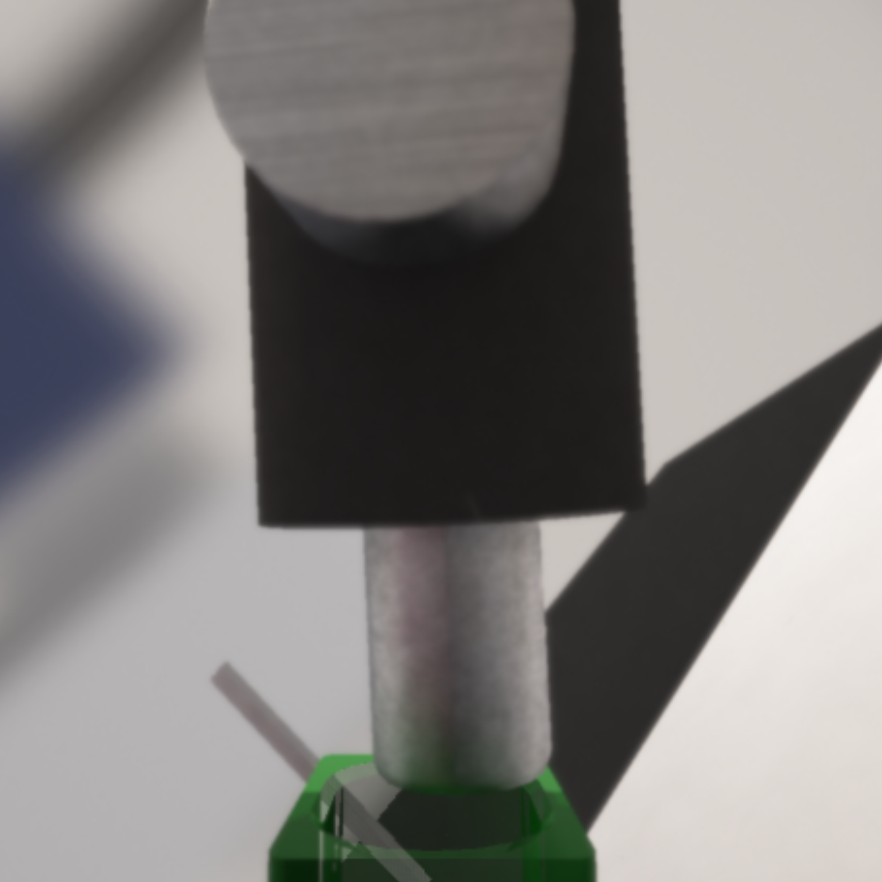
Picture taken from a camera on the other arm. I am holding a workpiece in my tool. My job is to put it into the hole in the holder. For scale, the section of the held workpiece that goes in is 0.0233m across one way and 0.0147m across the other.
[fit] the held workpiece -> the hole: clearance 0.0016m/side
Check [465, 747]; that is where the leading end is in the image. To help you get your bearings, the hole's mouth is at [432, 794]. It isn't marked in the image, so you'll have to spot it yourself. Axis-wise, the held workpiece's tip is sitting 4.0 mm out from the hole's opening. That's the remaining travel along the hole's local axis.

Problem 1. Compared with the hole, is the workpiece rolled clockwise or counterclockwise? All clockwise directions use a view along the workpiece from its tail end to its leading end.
Clockwise
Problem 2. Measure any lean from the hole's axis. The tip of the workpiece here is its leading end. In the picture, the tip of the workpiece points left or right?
right
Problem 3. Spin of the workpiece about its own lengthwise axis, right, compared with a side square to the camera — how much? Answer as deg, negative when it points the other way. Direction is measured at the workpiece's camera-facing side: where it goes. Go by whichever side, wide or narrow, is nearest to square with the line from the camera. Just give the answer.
-4
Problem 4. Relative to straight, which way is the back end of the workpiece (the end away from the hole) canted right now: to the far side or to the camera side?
Camera side
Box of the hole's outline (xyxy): [323, 759, 541, 845]
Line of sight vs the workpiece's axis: 73°
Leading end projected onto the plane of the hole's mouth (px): [465, 795]
